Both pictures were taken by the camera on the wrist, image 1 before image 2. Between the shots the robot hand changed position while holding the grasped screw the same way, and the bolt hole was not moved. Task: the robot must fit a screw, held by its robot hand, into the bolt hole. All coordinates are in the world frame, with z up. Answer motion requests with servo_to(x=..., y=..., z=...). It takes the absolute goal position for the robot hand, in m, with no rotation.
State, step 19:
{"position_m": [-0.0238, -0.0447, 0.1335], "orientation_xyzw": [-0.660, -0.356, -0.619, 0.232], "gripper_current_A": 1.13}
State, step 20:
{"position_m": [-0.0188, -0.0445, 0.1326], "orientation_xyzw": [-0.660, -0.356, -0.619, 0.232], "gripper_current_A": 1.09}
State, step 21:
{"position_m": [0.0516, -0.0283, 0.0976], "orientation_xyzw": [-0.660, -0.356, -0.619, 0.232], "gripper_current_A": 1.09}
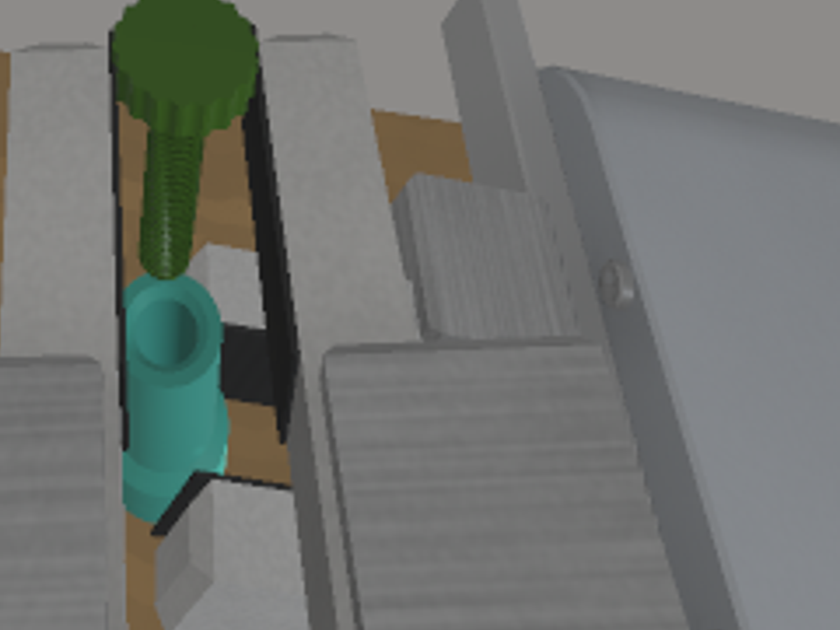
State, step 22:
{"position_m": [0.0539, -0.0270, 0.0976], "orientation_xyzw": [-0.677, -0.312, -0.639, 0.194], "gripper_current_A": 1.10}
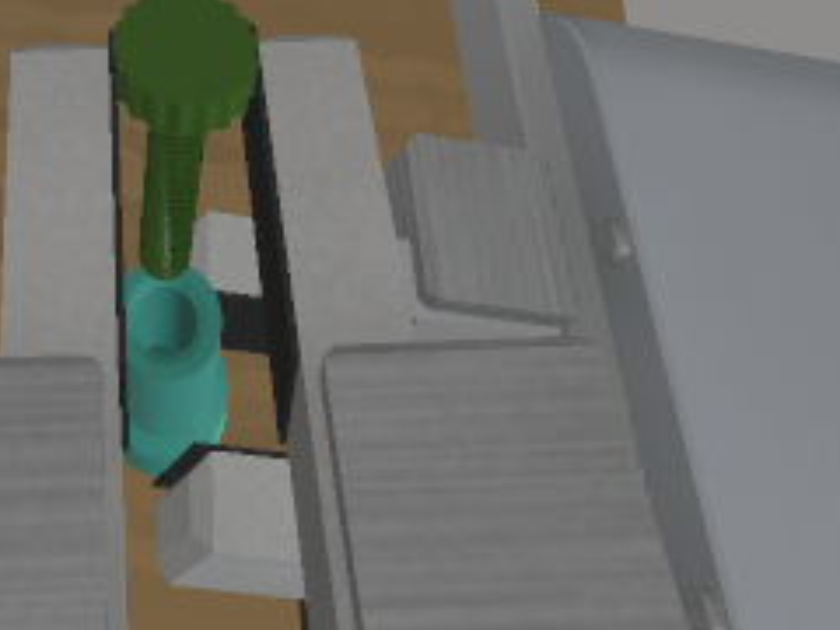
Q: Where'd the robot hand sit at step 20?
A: [-0.0188, -0.0445, 0.1326]

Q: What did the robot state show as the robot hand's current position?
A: [0.0539, -0.0270, 0.0976]
